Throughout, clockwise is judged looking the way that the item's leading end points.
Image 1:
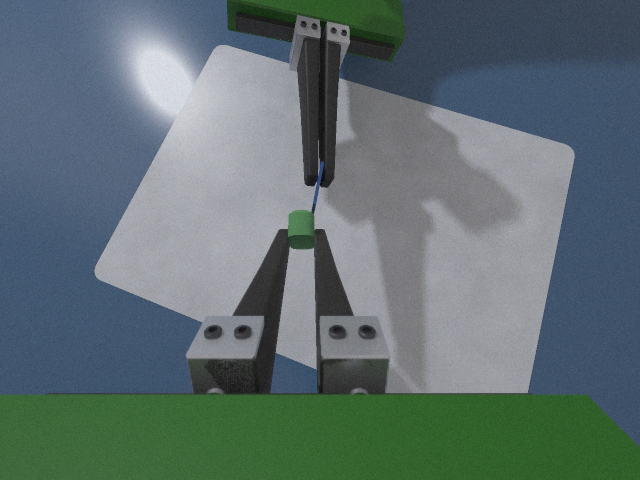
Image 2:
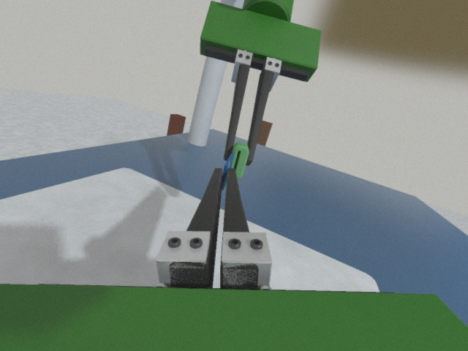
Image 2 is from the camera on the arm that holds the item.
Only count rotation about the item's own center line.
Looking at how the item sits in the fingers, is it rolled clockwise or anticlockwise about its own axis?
Clockwise
